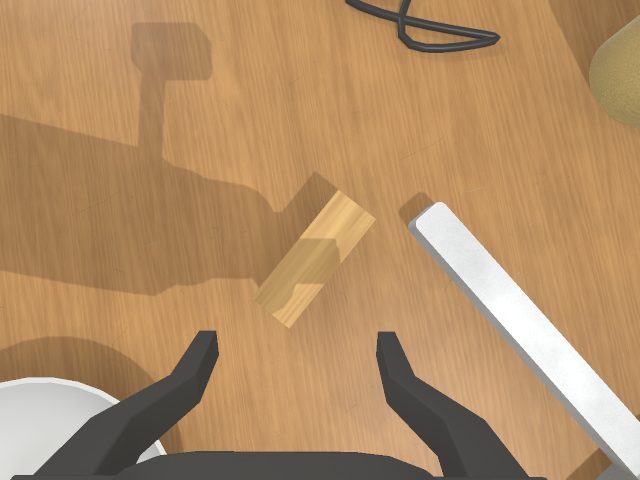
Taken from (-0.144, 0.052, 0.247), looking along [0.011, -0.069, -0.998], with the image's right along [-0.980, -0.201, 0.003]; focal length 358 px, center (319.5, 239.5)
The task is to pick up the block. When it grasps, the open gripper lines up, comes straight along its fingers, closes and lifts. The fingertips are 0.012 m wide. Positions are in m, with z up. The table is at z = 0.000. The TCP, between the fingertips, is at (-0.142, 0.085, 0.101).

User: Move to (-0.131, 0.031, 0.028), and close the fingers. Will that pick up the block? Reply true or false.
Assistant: false

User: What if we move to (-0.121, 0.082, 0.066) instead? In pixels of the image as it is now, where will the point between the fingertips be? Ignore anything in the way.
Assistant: (262, 313)

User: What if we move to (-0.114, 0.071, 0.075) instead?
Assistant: (248, 290)

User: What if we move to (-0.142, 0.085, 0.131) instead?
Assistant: (291, 364)

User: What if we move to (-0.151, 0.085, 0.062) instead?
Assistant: (318, 330)
